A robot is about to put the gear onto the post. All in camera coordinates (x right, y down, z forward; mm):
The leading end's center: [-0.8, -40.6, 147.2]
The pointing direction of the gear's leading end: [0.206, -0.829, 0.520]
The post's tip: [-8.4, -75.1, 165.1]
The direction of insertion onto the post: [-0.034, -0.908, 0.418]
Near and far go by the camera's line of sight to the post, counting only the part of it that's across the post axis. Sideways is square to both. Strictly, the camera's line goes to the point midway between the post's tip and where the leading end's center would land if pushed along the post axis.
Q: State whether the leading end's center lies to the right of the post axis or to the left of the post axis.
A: right
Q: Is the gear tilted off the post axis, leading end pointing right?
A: yes
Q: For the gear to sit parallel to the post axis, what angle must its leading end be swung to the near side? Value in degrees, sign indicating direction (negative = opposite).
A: +7
